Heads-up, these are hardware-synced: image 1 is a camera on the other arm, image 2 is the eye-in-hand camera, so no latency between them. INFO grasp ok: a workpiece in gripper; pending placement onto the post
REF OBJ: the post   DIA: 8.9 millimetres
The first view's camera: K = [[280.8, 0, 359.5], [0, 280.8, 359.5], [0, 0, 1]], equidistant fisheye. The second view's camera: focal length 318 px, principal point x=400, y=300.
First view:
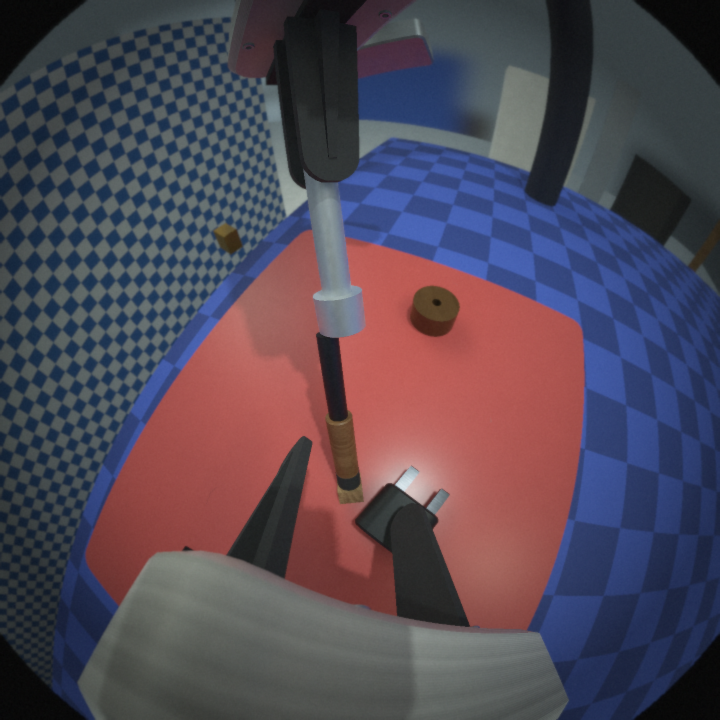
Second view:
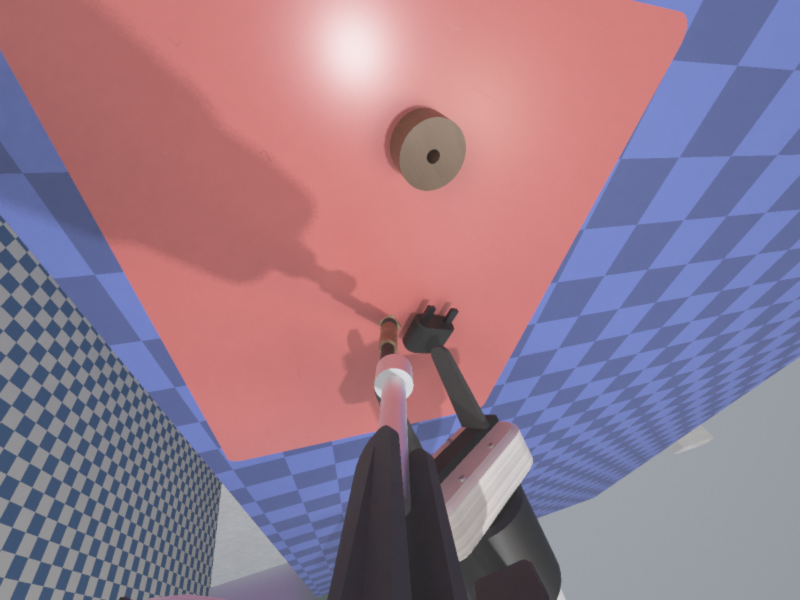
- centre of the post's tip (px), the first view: x=327, y=333
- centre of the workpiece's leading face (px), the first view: x=342, y=327
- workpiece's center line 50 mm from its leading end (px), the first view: x=324, y=200
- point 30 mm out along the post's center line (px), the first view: x=317, y=257
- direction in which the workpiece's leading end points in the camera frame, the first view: [0.11, 0.86, 0.50]
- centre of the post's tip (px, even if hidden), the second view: x=386, y=378
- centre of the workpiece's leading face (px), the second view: x=394, y=369
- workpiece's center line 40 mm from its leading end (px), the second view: x=393, y=420
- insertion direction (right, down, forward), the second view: [-0.02, -0.24, 0.97]
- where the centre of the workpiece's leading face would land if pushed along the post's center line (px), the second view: x=394, y=369
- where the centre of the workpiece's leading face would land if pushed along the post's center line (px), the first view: x=342, y=329
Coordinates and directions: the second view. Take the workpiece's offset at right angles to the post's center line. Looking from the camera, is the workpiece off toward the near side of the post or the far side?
Near side
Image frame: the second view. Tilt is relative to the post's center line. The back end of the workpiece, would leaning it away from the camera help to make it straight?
No
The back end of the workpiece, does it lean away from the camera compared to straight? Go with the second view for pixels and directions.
Yes
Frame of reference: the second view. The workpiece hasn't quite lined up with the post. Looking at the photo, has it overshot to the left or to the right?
It has overshot to the right.
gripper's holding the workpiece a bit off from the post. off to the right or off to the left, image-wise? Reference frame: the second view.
to the right
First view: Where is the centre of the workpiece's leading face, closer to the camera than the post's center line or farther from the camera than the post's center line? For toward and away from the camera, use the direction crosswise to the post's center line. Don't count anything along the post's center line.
farther
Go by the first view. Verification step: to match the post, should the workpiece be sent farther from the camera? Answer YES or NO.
NO
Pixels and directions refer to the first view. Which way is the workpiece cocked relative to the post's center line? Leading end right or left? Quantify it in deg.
right, 2°
